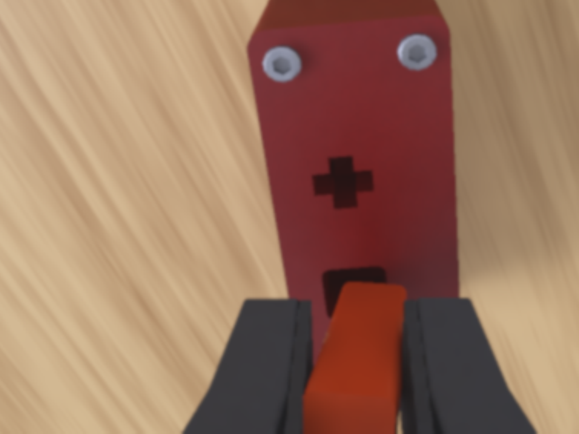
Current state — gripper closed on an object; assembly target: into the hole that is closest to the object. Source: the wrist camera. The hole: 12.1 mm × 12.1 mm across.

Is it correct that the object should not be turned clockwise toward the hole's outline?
Yes

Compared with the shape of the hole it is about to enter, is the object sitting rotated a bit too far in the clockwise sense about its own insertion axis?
Yes

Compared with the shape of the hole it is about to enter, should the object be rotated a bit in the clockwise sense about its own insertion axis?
No

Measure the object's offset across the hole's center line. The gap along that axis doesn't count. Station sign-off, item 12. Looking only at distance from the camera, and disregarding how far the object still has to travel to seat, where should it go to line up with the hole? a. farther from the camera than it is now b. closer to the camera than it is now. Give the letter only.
b

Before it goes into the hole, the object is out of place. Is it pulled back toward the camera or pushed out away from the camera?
Pushed out

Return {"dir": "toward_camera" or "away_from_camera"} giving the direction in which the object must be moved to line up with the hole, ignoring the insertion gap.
{"dir": "toward_camera"}

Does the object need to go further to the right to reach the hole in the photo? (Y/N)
N

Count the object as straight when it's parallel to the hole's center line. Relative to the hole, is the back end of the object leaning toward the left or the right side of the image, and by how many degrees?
Toward the left side, 7 degrees

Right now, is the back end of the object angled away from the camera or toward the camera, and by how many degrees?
Toward the camera, 20 degrees

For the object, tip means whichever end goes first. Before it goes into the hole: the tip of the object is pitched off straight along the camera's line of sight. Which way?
Away from the lens

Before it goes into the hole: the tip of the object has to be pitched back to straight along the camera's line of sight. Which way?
Toward the lens
